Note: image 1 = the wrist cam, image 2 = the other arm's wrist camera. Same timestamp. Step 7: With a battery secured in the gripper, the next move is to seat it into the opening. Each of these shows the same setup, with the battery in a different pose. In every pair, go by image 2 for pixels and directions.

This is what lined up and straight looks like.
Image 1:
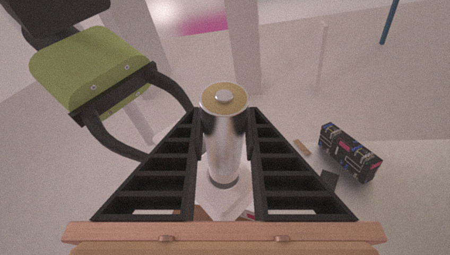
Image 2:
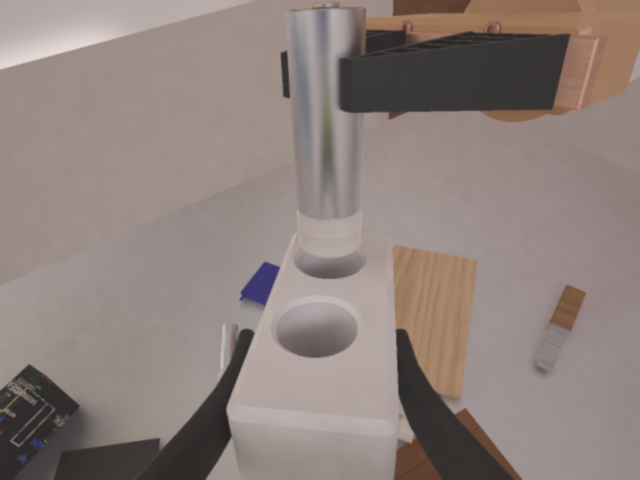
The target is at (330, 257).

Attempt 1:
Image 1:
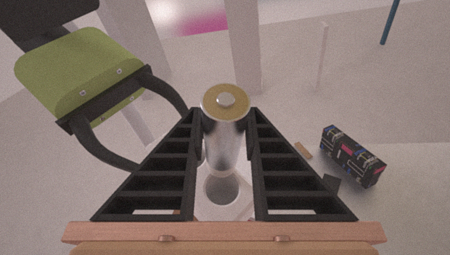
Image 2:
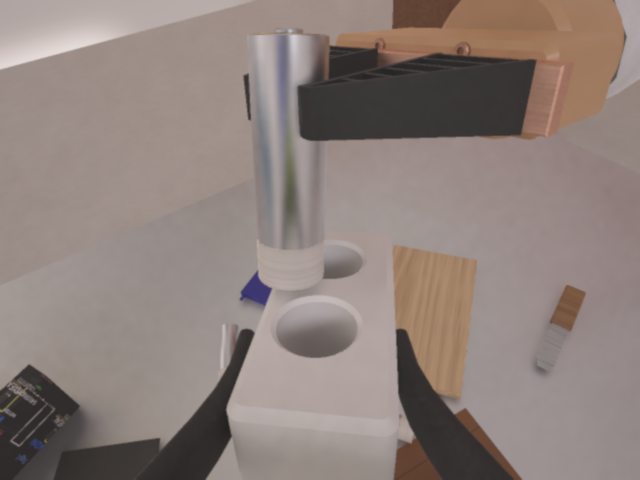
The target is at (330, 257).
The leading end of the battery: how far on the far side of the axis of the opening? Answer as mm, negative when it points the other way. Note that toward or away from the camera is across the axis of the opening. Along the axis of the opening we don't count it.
-11
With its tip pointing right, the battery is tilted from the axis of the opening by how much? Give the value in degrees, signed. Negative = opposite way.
-3
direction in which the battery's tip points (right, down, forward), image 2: [-0.01, 0.91, 0.41]
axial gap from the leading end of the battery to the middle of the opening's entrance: 1 mm
